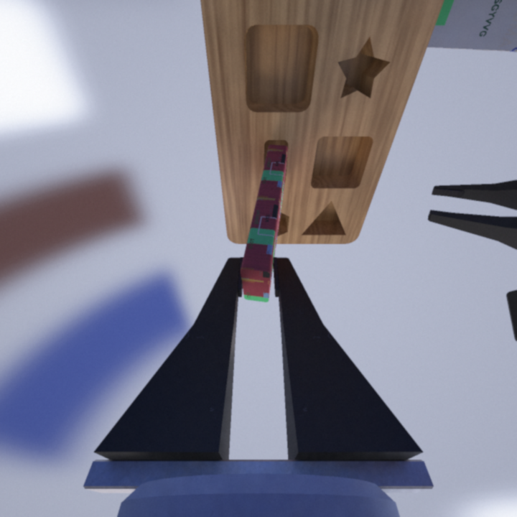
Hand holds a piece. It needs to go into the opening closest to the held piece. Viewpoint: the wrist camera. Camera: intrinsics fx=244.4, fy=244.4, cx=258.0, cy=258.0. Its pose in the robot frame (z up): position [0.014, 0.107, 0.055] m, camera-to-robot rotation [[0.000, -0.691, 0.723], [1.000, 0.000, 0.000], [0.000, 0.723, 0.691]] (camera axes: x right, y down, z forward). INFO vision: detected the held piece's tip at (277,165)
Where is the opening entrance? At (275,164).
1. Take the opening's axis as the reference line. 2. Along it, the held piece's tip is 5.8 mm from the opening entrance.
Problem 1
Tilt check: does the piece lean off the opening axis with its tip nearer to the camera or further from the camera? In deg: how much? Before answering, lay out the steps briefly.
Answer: Tip at (277,165)
50 mm back along its center line: (269,210)
If it were straight, that would be at (281,199)
The difference has a component of 11.0 px further from the camera
At about 1.38 px/mm, that's 11.0 / 1.38 = 8.0 mm
Its back end leans asin(8.0 / 50) = 9° that way, so its tip points nearer to the camera
Answer: 9° nearer
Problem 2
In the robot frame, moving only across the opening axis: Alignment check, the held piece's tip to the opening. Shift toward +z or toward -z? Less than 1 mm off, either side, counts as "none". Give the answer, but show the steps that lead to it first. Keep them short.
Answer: Move to the right ≈ -1.2 mm, along [0.00, 0.98, -0.17]
Move further from the camera ≈ 1.5 mm, along [0.00, 0.17, 0.98]
z: -1.2 × -0.17 + 1.5 × 0.98 = 1.7 mm
Answer: +z
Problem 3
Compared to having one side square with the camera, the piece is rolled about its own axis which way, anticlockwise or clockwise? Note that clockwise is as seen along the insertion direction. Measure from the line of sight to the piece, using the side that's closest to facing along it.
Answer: anticlockwise
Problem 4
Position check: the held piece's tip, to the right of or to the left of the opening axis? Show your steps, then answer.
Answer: Tip at (277,165), opening at (275,164)
Gap along the axis ≈ 5.8 mm
Pushed straight in, it lands at (276,162)
Its miss has a component of 1.6 px to the right
Scale that way ≈ 1.29 px/mm
Offset = 1.6 / 1.29 = 1.2 mm
Answer: right
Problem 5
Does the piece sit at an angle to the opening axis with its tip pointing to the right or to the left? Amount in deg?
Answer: 10° right
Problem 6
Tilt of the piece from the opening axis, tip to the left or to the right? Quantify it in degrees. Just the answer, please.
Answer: 10° right
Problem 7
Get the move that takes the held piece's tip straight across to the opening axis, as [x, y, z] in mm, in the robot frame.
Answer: [0.0, -1.0, 1.7]
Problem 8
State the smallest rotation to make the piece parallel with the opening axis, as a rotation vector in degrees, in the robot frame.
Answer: [0, -11, -8]
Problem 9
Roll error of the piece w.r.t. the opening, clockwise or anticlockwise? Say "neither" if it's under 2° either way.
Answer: neither
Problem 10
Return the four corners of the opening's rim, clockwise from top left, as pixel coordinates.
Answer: (264,139), (288,139), (285,185), (263,185)
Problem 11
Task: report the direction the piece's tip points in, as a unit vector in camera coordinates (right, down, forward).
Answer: [0.15, -0.81, 0.57]
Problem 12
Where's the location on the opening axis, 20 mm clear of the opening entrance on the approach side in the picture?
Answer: (276,175)
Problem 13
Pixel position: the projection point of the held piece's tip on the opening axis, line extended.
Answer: (275,167)
